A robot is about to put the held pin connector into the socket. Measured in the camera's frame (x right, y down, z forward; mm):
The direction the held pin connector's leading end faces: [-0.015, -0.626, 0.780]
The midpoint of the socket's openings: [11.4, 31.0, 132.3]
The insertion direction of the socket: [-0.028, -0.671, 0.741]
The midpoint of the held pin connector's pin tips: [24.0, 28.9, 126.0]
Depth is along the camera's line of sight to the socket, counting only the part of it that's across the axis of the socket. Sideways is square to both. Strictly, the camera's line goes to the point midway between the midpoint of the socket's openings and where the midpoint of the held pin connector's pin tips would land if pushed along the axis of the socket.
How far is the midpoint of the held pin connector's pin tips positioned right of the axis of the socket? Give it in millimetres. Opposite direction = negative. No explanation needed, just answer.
+13.3
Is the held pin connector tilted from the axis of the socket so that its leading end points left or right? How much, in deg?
0°
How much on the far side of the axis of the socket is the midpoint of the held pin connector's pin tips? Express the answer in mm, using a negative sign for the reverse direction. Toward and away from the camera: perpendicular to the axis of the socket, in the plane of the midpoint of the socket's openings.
-3.5
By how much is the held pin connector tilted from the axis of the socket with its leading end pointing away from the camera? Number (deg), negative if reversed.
+4
